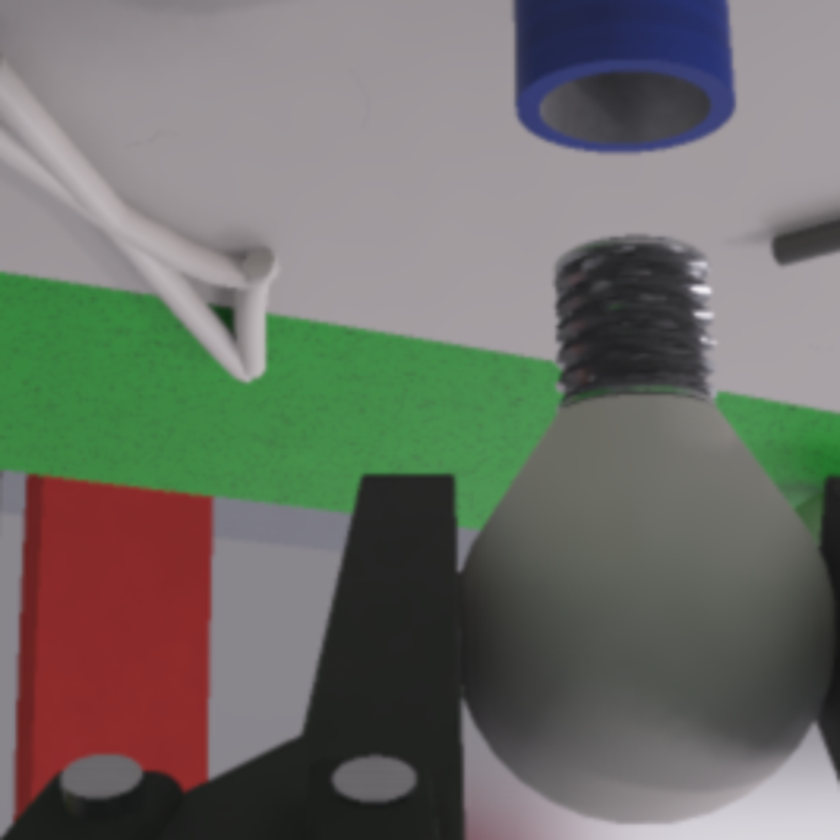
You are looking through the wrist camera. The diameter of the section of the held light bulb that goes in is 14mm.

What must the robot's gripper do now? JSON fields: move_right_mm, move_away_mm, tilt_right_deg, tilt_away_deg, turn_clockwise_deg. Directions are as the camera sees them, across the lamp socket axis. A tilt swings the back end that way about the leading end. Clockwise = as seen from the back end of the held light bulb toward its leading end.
{"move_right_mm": 0.0, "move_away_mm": -0.2, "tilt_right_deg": 0, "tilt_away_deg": 0, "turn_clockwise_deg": 0}
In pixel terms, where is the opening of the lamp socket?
(625, 109)
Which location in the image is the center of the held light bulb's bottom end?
(631, 261)
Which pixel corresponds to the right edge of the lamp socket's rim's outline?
(711, 106)
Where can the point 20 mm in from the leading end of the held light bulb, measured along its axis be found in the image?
(639, 485)
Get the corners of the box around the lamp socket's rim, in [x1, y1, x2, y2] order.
[539, 70, 710, 144]
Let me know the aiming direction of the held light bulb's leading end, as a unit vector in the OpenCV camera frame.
[-0.01, -0.98, 0.19]
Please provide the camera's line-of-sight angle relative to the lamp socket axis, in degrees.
65
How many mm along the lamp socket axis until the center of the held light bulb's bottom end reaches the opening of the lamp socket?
15 mm
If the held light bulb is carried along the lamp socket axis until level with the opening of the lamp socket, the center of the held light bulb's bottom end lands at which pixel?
(625, 109)
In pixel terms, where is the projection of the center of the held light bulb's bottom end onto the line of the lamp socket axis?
(631, 260)
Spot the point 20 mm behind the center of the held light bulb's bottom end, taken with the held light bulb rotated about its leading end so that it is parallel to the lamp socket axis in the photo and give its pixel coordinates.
(638, 485)
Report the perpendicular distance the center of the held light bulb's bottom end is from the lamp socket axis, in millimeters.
0
